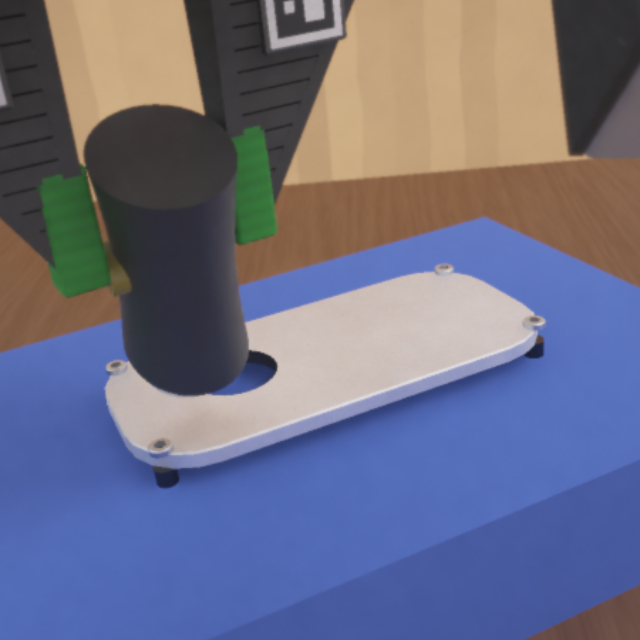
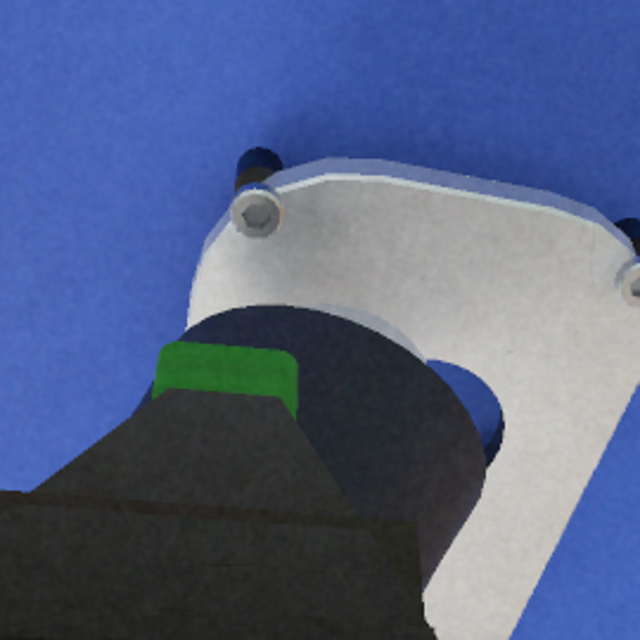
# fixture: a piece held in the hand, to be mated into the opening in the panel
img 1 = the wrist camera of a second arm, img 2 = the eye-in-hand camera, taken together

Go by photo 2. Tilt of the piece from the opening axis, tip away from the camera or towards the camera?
away
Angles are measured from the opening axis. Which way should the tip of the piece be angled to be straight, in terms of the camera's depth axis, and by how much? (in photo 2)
Toward the camera, 8°
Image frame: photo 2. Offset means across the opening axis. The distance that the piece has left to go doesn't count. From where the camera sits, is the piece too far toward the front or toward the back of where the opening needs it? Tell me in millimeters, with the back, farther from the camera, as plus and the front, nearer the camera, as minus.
-16 mm
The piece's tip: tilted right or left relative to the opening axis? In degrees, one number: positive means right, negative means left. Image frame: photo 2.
18
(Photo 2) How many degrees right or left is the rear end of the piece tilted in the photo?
18° left.
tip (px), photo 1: (188, 363)
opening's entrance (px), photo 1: (233, 371)
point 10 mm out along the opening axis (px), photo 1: (227, 335)
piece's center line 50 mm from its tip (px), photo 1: (163, 177)
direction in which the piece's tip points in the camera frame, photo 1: [0.00, 0.70, 0.71]
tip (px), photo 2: (343, 395)
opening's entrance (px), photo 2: (412, 435)
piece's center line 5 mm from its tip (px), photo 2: (328, 420)
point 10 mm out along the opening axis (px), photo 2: (417, 490)
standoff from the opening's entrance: 12 mm
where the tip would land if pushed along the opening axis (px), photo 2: (341, 328)
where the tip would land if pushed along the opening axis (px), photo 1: (197, 409)
